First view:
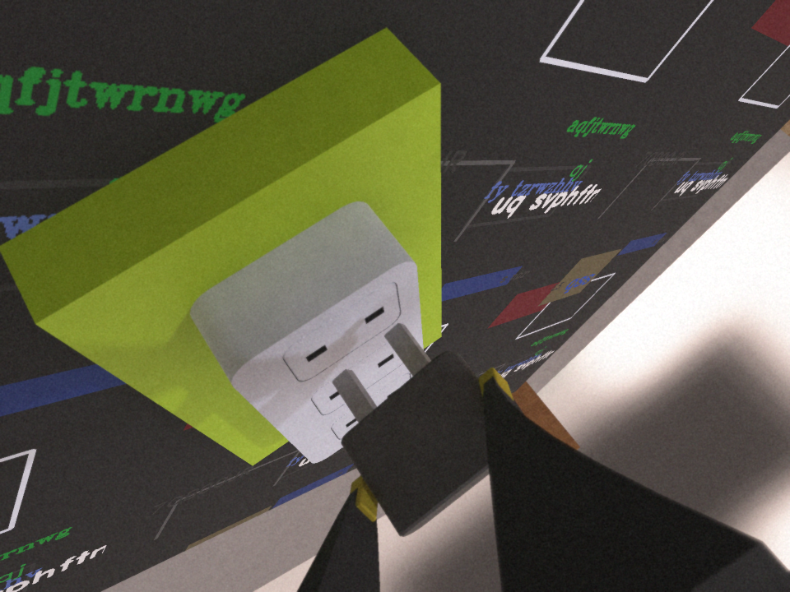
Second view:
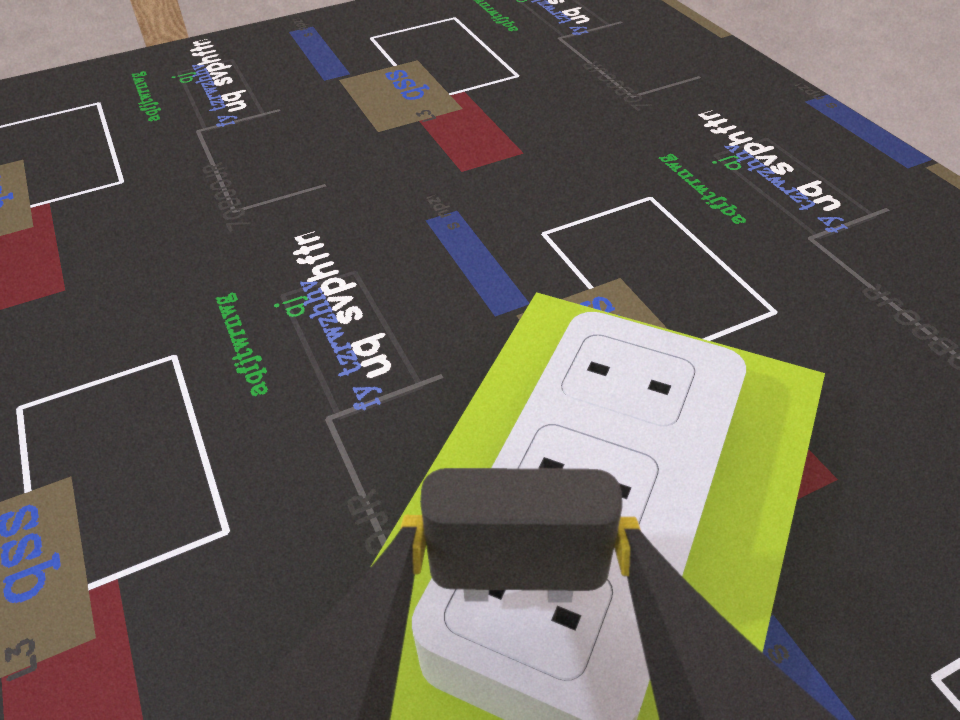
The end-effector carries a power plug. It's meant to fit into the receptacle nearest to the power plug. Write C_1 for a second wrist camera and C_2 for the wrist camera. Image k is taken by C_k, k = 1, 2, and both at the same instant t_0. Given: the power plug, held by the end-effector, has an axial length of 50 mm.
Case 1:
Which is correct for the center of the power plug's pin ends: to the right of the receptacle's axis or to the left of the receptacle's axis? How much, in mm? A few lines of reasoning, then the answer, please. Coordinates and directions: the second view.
Tip at [517, 595], receptacle at [529, 602]
Gap along the axis ≈ 10.5 mm
Pushed straight in, it lands at [517, 613]
Its miss has a component of 11.1 px to the left
Scale that way ≈ 3.62 px/mm
Offset = 11.1 / 3.62 = 3.1 mm
So: 3.1 mm left

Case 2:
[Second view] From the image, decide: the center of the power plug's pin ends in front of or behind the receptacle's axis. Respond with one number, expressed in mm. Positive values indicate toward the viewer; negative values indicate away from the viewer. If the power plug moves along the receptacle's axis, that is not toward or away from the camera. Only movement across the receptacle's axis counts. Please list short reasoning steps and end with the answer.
The second view: tip at [517, 595], receptacle at [529, 602]
The first view: tip at [367, 352], receptacle at [345, 334]
Let g be the gap along the axis, d the offset away from the second view's camera, and s the offset to the right in the second view
s ≈ -3.1 mm
In the second view it looks 1.6 mm out along the axis: 0.44 g + 0.9 d + 0.01 s = 1.6
In the first view it looks 8.3 mm out along the axis: 0.93 g + 0.36 d + 0.1 s = 8.3
Solving: g = 10.6 mm, d = -3.3 mm
So: 3.3

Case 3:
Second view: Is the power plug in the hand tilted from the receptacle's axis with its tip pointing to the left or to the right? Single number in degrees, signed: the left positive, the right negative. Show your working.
Tip at [517, 595]
30 mm back along its center line: [519, 538]
If it were straight, that would be at [518, 537]
The difference has a component of 1.2 px to the right
At about 4.2 px/mm, that's 1.2 / 4.2 = 0.3 mm
Its back end leans asin(0.3 / 30) = 1° that way, so its tip points to the left
So: 1

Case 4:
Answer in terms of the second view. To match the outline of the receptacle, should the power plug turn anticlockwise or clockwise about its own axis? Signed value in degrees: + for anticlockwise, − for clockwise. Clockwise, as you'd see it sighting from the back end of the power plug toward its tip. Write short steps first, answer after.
Across its tip, its midline runs from [464, 595] to [571, 596]
Matched to the receptacle, that would run from [469, 575] to [567, 616]
So it's rolled about 23° anticlockwise
So: -23

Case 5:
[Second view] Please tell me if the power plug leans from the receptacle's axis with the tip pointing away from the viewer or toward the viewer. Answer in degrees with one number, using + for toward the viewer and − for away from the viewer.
-1

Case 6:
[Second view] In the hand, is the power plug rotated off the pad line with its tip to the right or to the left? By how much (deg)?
0 degrees

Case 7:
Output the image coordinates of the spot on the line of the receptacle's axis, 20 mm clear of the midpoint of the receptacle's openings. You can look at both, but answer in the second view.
[530, 567]

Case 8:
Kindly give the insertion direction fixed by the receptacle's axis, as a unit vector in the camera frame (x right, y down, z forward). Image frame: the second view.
[0.03, 0.68, 0.73]

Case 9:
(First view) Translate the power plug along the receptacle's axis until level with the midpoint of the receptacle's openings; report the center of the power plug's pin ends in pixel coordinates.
[348, 326]

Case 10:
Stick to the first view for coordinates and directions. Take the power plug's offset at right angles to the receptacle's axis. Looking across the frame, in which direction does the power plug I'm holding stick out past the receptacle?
To the right.

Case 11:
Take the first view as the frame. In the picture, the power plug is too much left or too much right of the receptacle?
Too much right

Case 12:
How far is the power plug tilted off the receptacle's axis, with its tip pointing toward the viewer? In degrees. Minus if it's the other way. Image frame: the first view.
-1

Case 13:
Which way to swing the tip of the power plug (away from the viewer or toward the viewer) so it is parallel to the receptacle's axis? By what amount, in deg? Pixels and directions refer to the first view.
1 degree toward

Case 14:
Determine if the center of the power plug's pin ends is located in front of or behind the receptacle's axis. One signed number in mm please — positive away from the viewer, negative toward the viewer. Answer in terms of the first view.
-4.0

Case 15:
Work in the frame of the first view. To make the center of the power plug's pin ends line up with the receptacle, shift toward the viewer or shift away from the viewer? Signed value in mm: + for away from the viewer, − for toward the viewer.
4.0
